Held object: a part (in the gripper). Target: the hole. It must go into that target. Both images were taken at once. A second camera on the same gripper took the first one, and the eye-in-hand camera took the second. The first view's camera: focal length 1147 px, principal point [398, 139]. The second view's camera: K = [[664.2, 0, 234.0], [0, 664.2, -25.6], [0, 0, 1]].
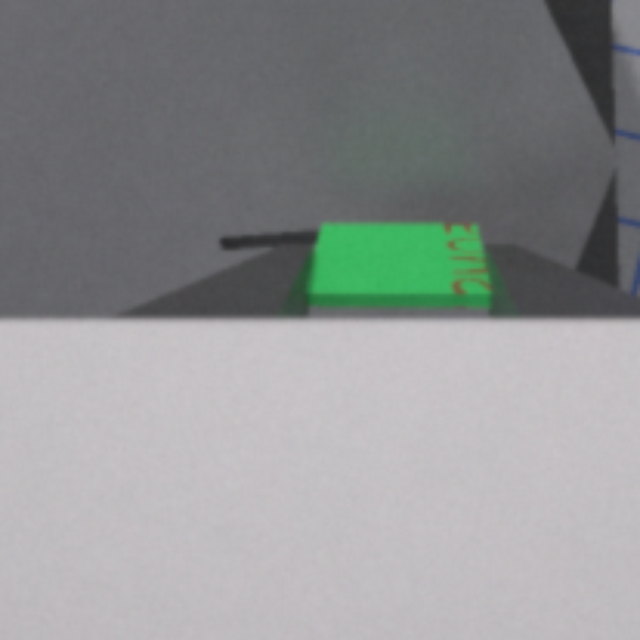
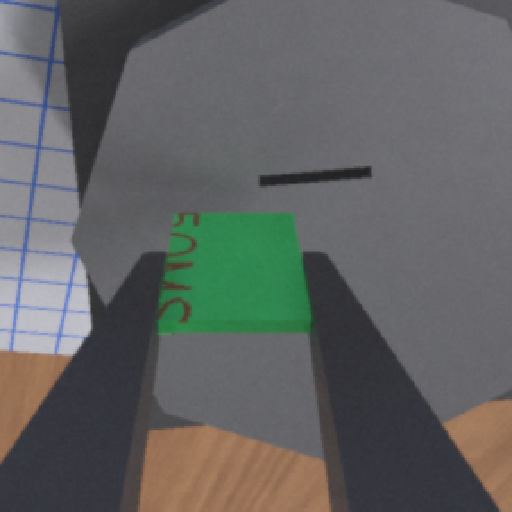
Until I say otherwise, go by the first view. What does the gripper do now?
Tilt the part's back end 7° farther from the camera, pivoting on its leading end. Turn it 5° counterclockwise, as seen from its back end. Move the part 16.7 mm left and 7.3 mm farther from the camera. Then push it straight in.
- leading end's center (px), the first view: [399, 230]
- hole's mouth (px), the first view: [293, 238]
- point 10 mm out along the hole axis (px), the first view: [287, 264]
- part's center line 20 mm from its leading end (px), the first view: [398, 270]
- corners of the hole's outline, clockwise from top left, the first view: [219, 237], [366, 226], [368, 239], [221, 251]
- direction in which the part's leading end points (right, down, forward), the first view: [0.00, -0.20, 0.98]
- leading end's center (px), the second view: [234, 217]
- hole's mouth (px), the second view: [315, 176]
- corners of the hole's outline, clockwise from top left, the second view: [258, 176], [371, 166], [372, 177], [259, 187]
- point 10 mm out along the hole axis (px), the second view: [321, 195]
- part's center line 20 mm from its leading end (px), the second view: [234, 279]
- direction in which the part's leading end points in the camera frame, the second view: [0.00, -0.18, 0.98]
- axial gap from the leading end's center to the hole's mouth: 8.5 mm
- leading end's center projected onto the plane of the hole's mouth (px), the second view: [233, 200]
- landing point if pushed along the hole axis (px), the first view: [399, 209]
